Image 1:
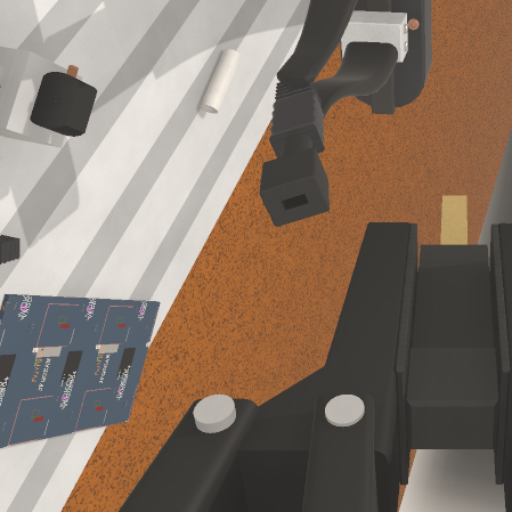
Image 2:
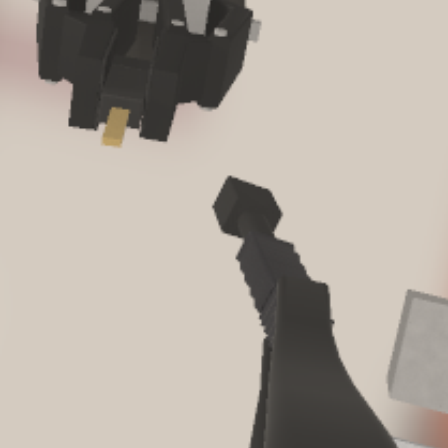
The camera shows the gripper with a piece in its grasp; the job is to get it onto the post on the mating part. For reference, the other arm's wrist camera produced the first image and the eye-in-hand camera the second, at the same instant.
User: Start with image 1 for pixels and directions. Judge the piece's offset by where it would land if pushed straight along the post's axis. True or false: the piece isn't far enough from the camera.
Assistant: False
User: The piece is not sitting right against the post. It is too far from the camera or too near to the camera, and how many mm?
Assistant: Too far from the camera, by 13.9 mm.
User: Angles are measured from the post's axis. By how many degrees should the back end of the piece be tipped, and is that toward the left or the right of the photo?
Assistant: 10°, toward the right.
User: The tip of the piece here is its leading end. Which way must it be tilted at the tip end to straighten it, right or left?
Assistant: left
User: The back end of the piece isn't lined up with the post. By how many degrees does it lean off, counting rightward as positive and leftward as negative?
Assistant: -10°
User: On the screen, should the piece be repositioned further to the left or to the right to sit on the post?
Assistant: It should be repositioned further to the right.
